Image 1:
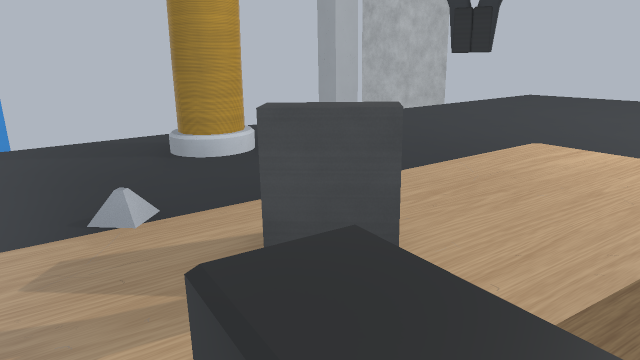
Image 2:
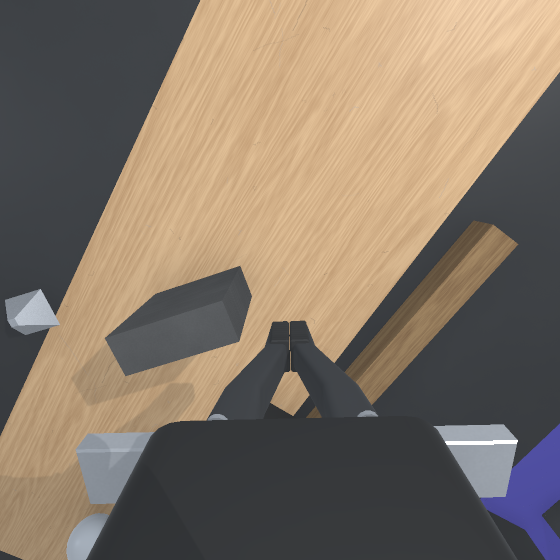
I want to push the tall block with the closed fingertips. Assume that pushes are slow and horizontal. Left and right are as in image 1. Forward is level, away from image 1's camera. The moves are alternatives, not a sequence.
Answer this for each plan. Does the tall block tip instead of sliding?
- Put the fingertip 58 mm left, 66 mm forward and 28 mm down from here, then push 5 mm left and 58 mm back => Yes.
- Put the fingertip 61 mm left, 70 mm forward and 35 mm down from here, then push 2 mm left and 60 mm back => Yes.
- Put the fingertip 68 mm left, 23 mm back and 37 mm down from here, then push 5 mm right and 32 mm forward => Yes.
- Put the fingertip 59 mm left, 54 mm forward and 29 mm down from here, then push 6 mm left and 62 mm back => Yes.
